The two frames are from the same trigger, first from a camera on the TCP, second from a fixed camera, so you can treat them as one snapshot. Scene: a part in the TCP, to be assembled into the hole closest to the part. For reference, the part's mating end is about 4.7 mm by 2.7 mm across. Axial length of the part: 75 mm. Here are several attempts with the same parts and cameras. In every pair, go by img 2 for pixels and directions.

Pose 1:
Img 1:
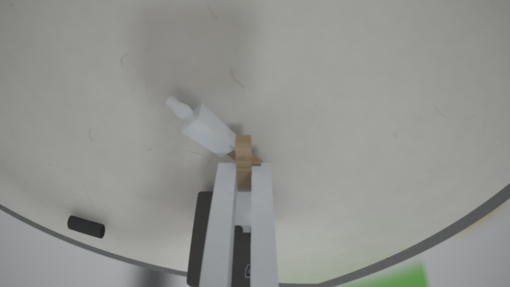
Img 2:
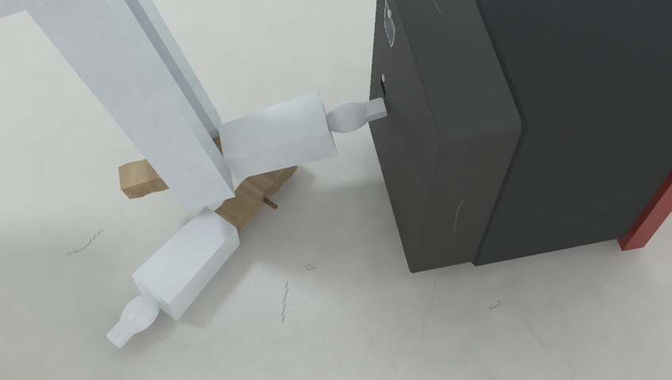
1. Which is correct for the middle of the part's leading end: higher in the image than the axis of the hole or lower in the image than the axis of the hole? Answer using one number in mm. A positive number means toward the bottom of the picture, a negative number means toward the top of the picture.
5.1
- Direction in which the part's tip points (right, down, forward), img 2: [0.96, -0.28, -0.06]

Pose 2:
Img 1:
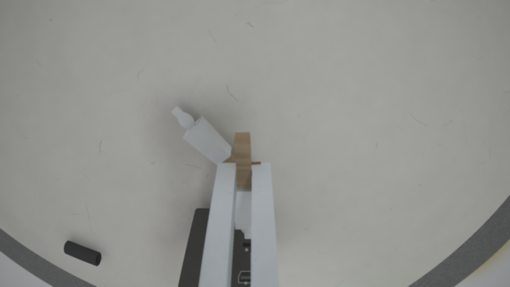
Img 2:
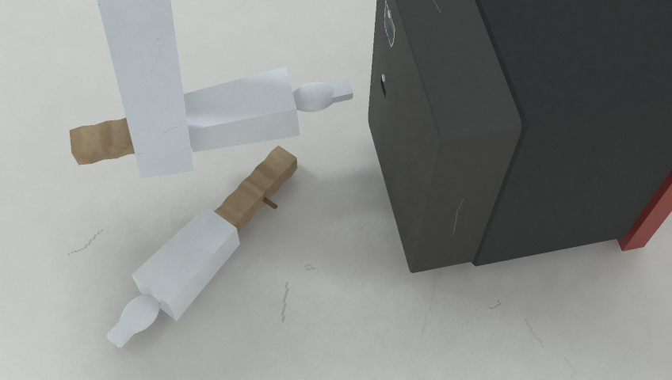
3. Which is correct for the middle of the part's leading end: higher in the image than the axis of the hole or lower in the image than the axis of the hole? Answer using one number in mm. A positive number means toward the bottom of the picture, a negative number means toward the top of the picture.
-1.1
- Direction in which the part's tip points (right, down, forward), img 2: [0.97, -0.22, 0.09]

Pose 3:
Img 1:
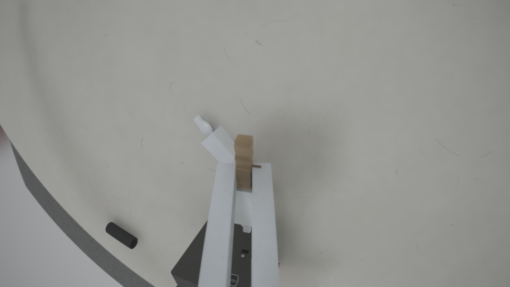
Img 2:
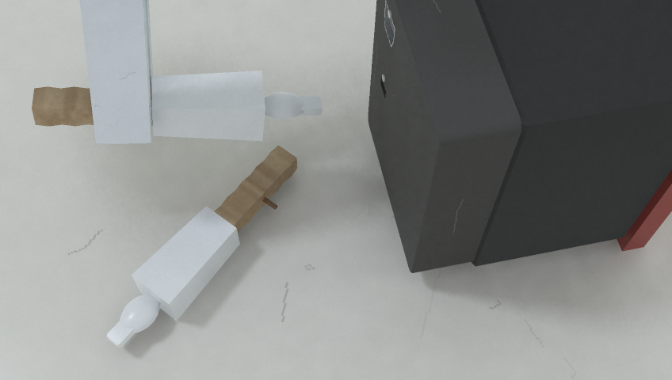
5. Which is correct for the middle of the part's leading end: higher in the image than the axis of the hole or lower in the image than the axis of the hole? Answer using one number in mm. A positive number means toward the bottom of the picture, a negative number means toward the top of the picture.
2.0
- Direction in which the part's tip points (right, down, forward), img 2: [0.98, -0.02, 0.17]

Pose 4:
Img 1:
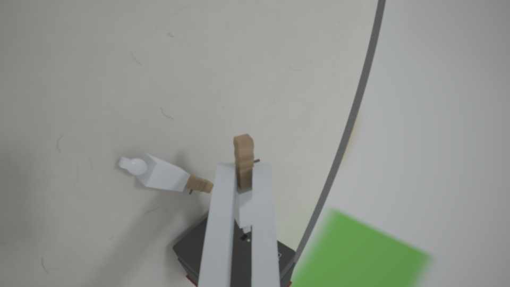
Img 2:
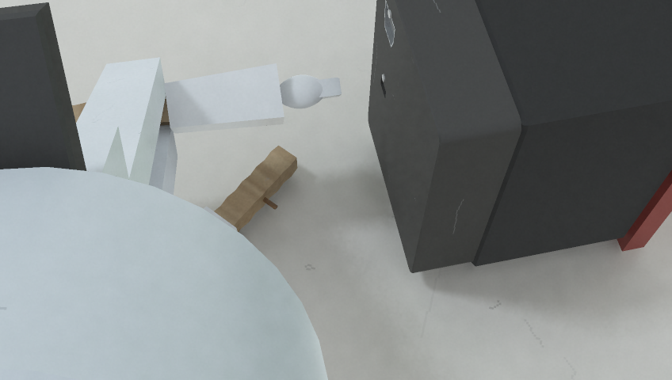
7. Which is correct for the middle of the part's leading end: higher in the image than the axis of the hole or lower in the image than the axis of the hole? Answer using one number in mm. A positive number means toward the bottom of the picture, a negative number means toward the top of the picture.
-2.2
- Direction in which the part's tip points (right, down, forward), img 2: [0.99, -0.14, 0.09]

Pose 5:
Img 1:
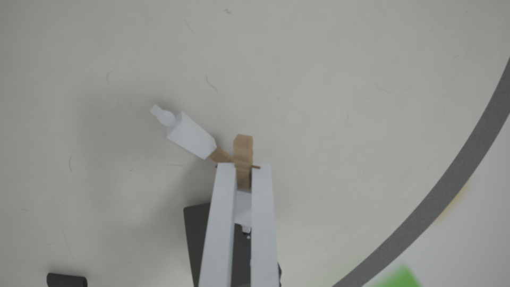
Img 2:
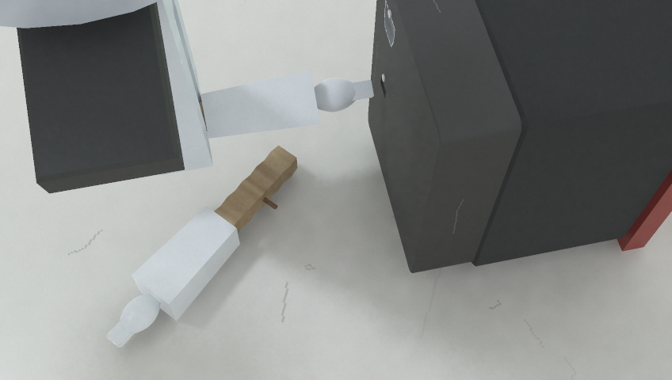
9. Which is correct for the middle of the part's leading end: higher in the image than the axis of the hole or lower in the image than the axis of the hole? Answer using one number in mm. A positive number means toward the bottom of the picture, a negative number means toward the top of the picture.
-0.3
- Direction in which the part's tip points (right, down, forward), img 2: [0.98, -0.18, 0.11]

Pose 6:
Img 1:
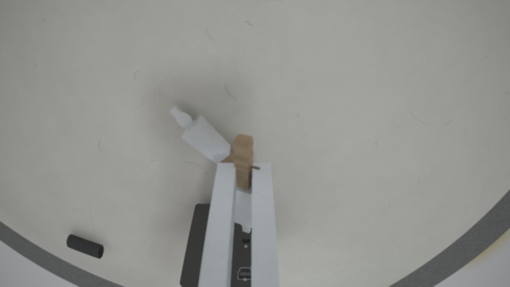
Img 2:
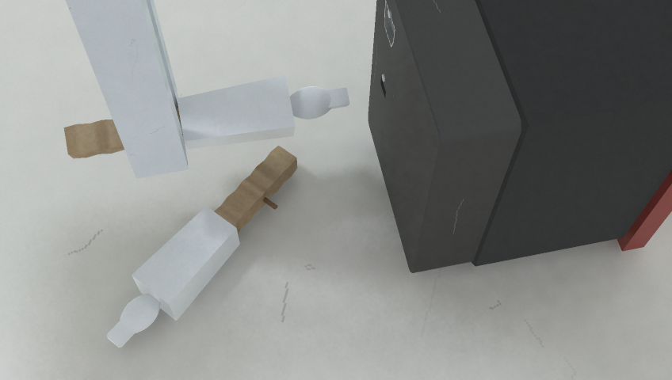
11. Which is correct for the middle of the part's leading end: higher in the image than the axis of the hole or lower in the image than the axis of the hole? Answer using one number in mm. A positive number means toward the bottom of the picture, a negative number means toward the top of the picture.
0.8
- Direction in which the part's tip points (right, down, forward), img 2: [0.98, -0.18, 0.11]
